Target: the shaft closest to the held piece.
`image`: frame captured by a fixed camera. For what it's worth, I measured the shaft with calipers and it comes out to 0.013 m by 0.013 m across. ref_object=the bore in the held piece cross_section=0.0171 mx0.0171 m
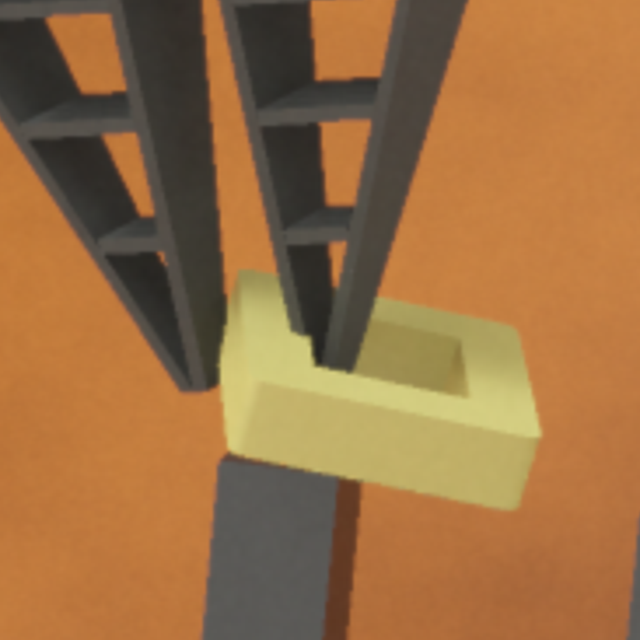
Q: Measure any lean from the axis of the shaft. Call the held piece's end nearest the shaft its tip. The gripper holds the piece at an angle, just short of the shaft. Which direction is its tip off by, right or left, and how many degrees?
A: Left, 10 degrees
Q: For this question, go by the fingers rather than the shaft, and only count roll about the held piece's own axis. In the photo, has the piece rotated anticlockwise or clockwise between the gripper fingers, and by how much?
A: It has rotated 29° anticlockwise between the fingers.
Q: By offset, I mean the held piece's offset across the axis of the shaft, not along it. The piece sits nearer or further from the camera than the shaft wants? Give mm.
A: Nearer, 4.6 mm.
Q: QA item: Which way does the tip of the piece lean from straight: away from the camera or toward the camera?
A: The tip leans 8° away from the camera.
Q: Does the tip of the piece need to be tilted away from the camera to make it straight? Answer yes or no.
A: no
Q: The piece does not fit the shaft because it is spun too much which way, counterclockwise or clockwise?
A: counterclockwise
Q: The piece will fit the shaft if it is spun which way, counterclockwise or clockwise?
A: clockwise
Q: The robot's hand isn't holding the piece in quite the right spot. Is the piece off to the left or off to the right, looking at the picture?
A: It's off to the right.
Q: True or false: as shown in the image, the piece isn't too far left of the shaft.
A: True
